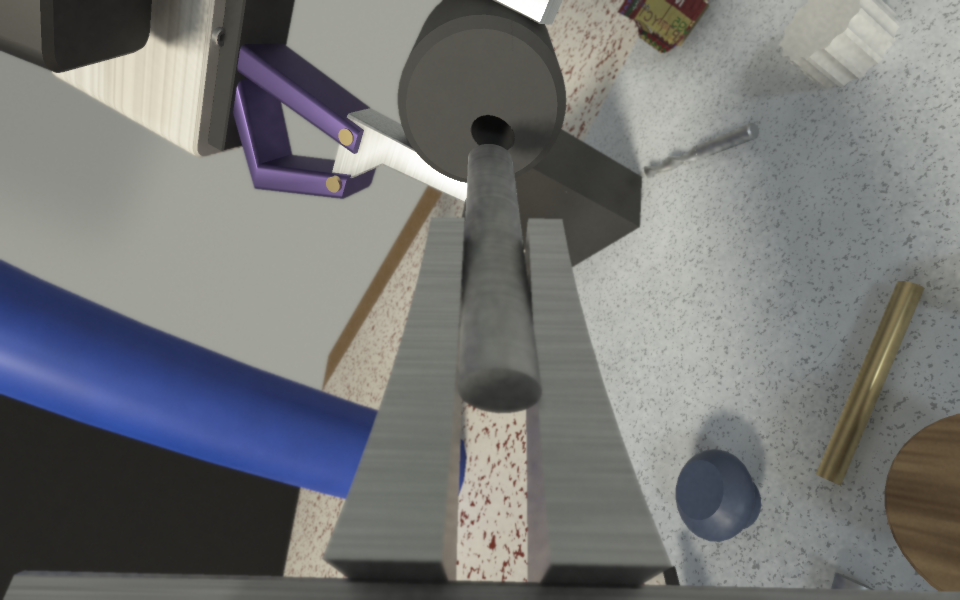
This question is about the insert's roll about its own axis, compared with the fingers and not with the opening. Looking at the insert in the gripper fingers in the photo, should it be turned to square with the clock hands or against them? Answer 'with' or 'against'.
against

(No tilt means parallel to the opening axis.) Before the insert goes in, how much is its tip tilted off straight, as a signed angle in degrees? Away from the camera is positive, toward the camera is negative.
+2°

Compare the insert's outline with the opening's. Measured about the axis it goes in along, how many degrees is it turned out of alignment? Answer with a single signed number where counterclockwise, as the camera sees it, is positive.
+23 degrees
